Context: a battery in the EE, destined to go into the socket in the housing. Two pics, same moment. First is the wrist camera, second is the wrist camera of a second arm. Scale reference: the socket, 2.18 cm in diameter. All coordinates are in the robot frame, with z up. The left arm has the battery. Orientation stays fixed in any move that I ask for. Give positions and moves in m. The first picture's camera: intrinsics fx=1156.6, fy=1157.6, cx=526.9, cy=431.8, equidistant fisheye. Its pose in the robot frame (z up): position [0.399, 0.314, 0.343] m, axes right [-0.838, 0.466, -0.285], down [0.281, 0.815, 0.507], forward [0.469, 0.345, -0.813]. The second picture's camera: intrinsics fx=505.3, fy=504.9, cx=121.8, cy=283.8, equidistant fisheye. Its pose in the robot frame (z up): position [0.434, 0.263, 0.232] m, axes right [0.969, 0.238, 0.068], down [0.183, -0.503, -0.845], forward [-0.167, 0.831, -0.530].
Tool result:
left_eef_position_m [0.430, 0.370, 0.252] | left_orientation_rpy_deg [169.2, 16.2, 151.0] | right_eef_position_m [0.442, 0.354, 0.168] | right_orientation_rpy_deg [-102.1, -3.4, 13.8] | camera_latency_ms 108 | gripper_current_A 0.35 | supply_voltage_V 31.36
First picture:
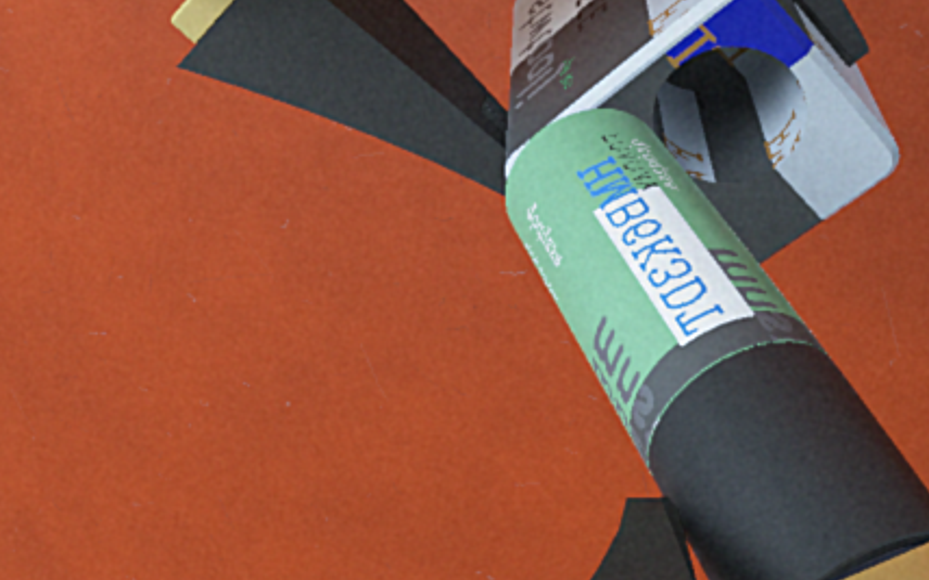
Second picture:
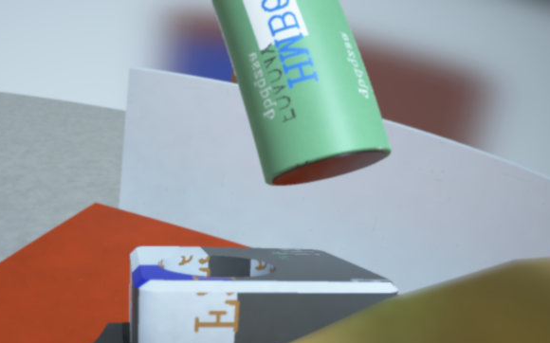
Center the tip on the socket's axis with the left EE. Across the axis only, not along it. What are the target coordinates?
[0.413, 0.380, 0.246]

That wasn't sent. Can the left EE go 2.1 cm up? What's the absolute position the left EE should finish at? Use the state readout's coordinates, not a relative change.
[0.430, 0.370, 0.273]
